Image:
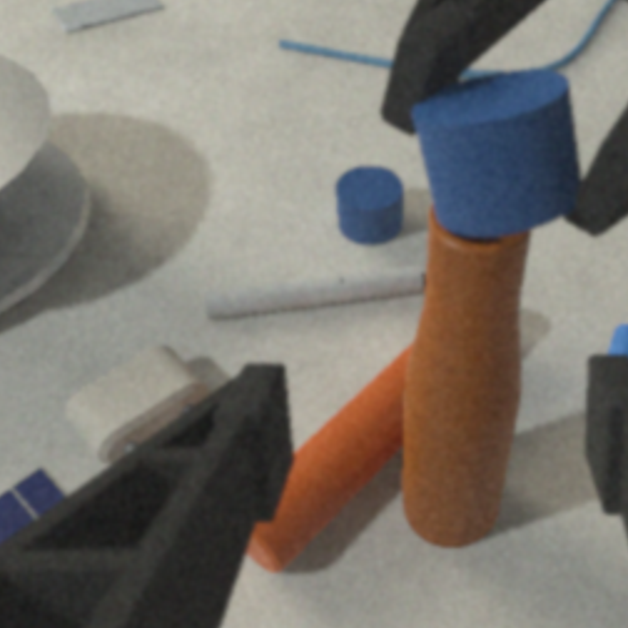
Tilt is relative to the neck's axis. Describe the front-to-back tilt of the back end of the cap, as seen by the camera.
Leaning away from the camera

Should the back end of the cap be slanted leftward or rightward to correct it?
It should be slanted rightward.

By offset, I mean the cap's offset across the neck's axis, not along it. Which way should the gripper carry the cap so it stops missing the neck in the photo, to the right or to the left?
It should carry it to the left.

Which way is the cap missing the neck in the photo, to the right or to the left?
It's missing it to the right.

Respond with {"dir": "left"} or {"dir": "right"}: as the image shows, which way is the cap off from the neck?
{"dir": "right"}

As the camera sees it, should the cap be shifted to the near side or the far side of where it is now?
the far side
